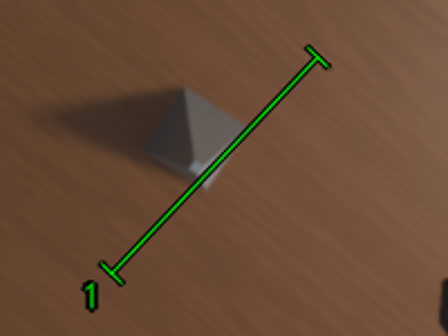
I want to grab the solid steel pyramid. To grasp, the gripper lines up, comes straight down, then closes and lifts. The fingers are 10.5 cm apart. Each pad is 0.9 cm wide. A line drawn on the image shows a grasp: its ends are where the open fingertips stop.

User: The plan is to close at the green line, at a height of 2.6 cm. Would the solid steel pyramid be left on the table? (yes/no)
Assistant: no
